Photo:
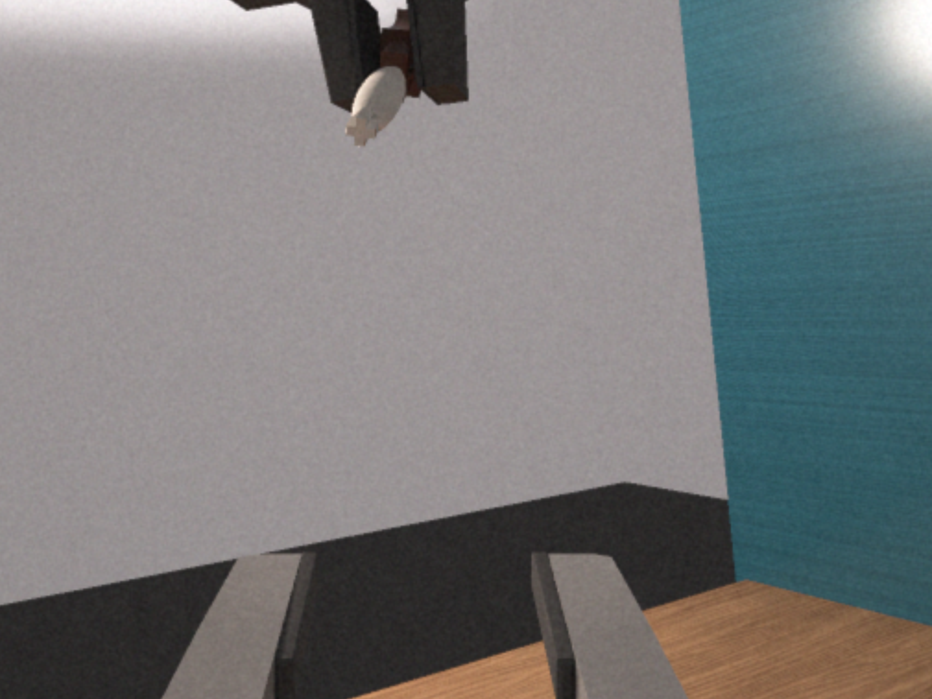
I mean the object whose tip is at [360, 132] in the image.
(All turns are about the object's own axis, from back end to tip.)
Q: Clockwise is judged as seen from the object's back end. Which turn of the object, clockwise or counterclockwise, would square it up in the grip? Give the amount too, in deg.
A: clockwise, 16°
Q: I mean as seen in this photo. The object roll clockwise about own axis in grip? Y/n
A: yes
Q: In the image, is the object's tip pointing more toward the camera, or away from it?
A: toward
